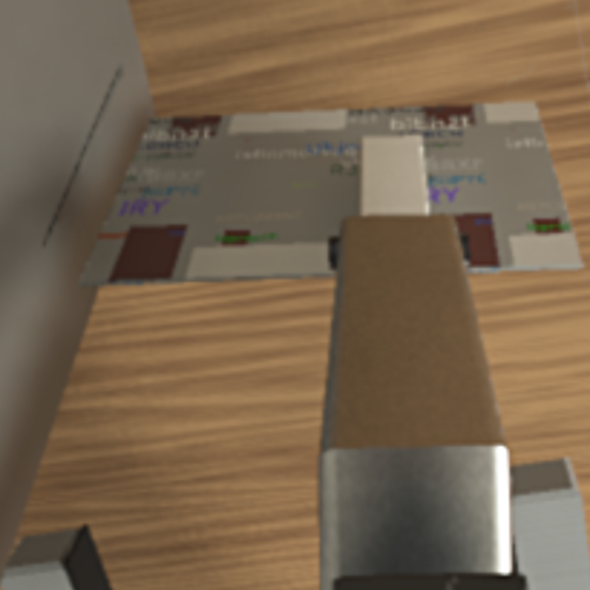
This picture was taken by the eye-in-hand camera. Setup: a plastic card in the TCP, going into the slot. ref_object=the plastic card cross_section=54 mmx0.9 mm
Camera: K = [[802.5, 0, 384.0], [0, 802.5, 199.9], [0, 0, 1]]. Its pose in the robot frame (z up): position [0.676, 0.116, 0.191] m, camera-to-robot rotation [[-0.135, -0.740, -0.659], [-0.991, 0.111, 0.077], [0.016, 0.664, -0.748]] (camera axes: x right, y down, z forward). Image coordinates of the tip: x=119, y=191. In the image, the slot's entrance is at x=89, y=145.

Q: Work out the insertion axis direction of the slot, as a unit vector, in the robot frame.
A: [0.12, 0.99, 0.00]
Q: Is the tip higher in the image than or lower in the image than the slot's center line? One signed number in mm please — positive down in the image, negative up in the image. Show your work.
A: Tip at x=119, y=191, slot at x=89, y=145
Gap along the axis ≈ 3.4 mm
Pushed straight in, it lands at x=102, y=191
Its miss has a component of 46.0 px down in the image
Scale that way ≈ 5.16 px/mm
Offset = 46.0 / 5.16 = 8.9 mm
Answer: 8.9
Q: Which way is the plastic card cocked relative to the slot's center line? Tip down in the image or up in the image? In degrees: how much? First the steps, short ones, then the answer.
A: Tip at x=119, y=191
50 mm back along its center line: x=371, y=180
If it were straight, that would be at x=371, y=186
The difference has a component of 5.3 px up in the image
At about 5.07 px/mm, that's 5.3 / 5.07 = 1.0 mm
Its back end leans asin(1.0 / 50) = 1° that way, so its tip points down in the image
Answer: down, 1°
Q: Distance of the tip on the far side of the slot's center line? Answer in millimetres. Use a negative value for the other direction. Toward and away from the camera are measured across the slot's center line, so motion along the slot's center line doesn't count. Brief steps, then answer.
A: Tip at x=119, y=191, slot at x=89, y=145
Gap along the axis ≈ 3.4 mm
Pushed straight in, it lands at x=102, y=191
Its miss has a component of 11.9 px farther from the camera
Scale that way ≈ 1.83 px/mm
Offset = 11.9 / 1.83 = 6.5 mm
Answer: 6.5
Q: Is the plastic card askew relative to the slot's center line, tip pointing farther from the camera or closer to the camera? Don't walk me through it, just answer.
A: farther
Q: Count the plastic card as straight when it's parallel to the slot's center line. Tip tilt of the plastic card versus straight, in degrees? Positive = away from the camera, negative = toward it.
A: +2°
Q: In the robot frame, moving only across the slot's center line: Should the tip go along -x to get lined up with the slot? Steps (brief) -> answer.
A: Move down in the image ≈ -8.9 mm, along [-0.77, 0.10, 0.63]
Move farther from the camera ≈ -6.5 mm, along [-0.62, 0.08, -0.78]
x: -8.9 × -0.77 + -6.5 × -0.62 = 10.9 mm
Answer: no
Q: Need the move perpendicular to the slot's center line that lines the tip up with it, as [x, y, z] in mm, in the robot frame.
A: [10.9, -1.3, -0.5]
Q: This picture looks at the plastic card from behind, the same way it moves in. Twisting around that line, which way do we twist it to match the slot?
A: Counterclockwise.
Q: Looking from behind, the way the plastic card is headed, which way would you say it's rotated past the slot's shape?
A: Clockwise.
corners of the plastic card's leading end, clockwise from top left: x=149, y=121, x=150, y=124, x=81, y=281, x=79, y=277
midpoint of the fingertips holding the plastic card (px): x=391, y=170
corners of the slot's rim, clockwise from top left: x=120, y=68, x=121, y=73, x=49, y=245, x=47, y=239
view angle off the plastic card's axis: 70°
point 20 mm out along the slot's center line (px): x=194, y=143
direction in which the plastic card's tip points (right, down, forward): [-1.00, 0.04, 0.03]
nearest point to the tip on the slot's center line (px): x=106, y=145
